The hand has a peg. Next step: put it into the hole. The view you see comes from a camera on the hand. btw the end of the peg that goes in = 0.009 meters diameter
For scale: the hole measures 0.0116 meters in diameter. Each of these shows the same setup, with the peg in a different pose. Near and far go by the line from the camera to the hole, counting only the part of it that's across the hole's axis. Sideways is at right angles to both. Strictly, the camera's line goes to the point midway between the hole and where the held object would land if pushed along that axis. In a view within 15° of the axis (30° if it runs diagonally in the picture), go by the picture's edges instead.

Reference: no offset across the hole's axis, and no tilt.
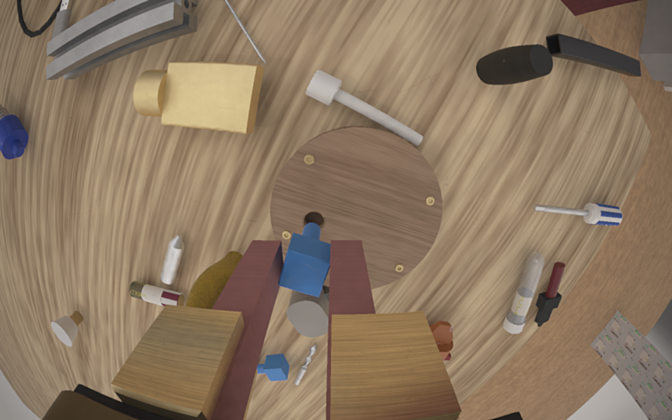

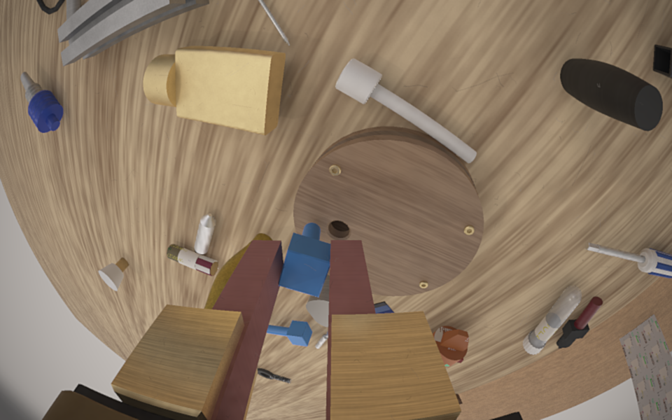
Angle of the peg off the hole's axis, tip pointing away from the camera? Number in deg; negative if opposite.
20
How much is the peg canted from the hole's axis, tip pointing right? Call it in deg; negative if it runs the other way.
-7
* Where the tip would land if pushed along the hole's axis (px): [314, 226]

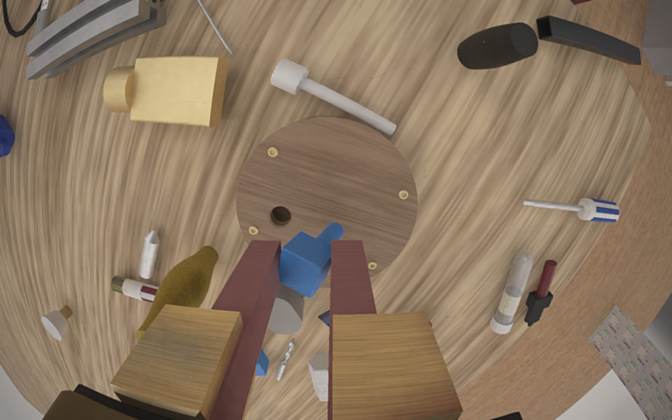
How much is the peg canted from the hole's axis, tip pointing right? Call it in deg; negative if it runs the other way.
20
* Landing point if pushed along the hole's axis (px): [336, 223]
